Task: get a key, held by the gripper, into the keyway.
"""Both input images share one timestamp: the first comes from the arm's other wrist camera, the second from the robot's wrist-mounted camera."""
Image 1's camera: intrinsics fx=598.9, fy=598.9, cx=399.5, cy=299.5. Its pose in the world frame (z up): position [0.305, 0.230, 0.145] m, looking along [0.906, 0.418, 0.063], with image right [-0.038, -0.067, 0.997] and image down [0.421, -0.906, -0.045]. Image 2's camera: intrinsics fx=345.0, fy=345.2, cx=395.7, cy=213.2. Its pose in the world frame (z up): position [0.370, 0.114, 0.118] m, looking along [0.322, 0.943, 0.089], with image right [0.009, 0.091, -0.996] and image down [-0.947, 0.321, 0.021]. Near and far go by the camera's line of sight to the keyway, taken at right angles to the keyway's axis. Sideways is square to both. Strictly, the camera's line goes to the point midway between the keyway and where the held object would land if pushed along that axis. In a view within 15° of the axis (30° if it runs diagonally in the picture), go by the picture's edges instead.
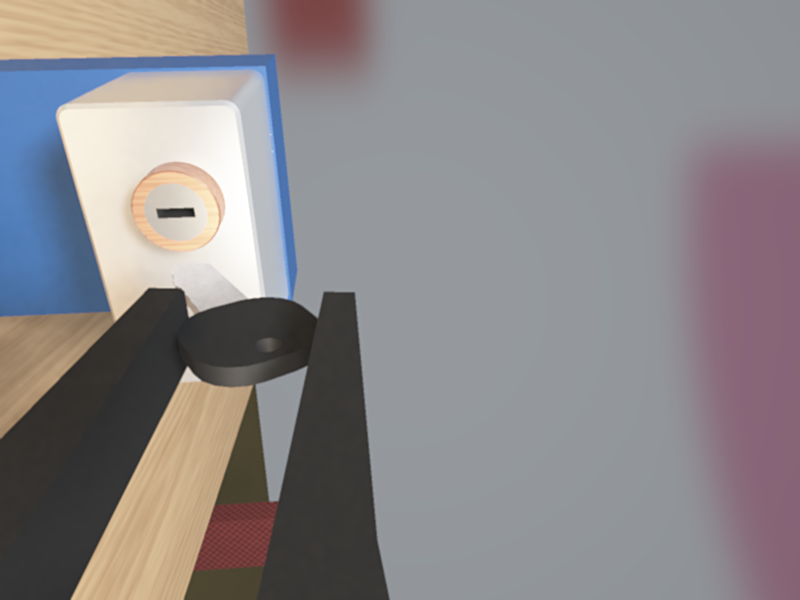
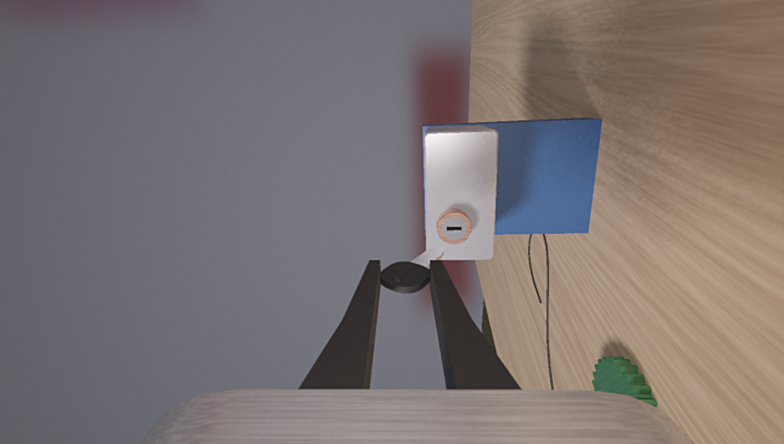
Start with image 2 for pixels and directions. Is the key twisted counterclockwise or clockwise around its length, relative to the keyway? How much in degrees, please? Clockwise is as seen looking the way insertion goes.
Clockwise, 2 degrees
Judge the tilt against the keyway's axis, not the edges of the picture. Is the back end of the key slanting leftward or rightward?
It slants leftward.
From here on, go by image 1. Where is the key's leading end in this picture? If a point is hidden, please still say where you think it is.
(183, 268)
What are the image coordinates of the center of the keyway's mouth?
(176, 212)
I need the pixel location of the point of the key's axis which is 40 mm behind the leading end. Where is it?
(272, 358)
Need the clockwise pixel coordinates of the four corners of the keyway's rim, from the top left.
(155, 208), (194, 207), (195, 217), (158, 218)
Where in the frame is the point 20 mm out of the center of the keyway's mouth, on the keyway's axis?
(152, 247)
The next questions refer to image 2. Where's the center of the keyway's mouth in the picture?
(454, 228)
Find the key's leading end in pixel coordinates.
(441, 249)
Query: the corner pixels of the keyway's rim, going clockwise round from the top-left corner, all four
(446, 226), (461, 226), (461, 230), (446, 230)
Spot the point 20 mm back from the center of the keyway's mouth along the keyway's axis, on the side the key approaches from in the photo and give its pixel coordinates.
(457, 241)
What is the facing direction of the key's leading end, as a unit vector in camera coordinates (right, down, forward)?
[0.59, -0.29, 0.76]
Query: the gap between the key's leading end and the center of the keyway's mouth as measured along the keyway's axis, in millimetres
30.7 mm
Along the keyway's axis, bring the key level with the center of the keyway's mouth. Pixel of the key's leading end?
(439, 228)
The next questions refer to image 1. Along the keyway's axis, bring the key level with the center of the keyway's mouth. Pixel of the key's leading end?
(213, 211)
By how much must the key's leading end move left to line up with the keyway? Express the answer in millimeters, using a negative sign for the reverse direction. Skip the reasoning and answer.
7.1
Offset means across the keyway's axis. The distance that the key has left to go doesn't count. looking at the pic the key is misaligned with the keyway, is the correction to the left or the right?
to the left
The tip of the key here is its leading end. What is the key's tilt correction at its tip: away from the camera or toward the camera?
The tip needs 22° toward the camera.
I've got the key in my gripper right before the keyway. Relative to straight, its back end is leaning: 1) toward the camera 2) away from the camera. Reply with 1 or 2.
1
